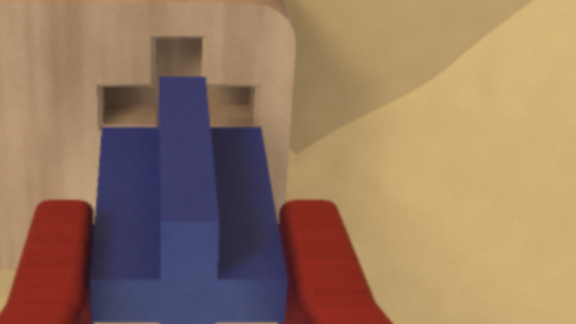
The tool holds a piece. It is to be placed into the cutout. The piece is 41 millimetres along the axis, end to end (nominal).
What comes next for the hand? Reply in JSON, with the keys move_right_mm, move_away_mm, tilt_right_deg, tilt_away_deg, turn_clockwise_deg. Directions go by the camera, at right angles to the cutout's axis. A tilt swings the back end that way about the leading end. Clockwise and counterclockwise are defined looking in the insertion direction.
{"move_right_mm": -0.2, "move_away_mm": -0.1, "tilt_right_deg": 0, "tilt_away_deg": 0, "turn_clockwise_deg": 0}

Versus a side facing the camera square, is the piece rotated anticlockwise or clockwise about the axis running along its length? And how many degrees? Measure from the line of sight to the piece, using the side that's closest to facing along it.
Clockwise, 3°
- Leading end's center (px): (181, 146)
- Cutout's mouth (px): (178, 108)
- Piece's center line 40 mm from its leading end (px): (188, 297)
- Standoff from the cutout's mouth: 12.8 mm
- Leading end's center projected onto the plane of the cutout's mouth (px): (179, 109)
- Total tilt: 0°
